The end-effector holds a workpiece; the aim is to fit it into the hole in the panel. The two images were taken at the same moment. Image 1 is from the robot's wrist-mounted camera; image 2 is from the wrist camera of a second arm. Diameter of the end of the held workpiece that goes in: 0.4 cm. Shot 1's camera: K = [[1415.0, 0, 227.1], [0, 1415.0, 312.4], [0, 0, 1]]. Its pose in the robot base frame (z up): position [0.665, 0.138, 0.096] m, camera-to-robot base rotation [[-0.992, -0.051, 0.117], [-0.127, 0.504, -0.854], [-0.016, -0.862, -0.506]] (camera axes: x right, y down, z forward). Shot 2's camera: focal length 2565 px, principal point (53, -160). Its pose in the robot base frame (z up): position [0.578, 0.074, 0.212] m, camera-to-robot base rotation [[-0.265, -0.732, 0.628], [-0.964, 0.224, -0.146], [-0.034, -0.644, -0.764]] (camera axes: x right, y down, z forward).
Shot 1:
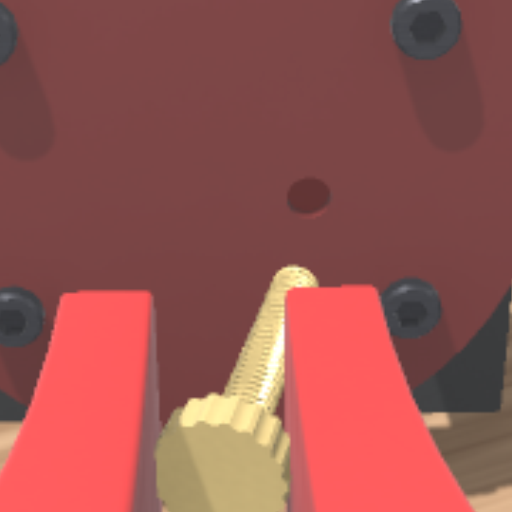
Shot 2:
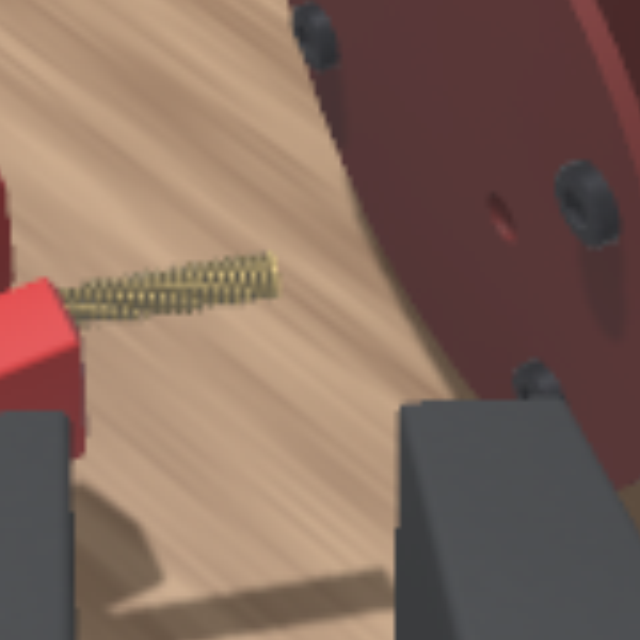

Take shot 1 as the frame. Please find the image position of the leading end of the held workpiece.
(295, 286)
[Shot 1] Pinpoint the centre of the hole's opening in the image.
(309, 198)
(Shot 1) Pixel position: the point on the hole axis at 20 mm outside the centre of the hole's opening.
(324, 303)
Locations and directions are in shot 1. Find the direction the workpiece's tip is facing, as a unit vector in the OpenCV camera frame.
[0.23, -0.50, 0.84]
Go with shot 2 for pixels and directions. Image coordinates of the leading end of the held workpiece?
(275, 274)
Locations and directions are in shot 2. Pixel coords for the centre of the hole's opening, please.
(502, 217)
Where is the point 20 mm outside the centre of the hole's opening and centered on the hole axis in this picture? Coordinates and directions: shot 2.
(273, 311)
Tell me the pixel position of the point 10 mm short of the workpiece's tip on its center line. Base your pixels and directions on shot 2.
(148, 294)
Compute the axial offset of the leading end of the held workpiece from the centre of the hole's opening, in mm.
18.7 mm
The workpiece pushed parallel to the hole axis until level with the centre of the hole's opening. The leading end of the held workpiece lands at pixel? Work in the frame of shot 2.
(488, 187)
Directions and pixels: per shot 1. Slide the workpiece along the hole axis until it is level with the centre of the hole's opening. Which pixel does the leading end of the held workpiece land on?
(284, 188)
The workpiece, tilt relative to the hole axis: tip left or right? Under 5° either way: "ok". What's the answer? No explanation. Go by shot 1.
Right
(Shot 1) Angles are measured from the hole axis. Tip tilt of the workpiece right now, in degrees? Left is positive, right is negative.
-14°
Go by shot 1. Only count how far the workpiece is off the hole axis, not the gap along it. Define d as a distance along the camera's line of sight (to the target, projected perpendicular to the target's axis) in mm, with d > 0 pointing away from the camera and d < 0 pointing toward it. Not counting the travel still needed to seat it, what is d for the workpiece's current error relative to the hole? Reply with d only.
-1.3
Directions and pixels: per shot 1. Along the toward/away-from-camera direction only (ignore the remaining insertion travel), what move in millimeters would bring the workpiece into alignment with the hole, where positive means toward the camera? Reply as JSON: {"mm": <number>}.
{"mm": -1.3}
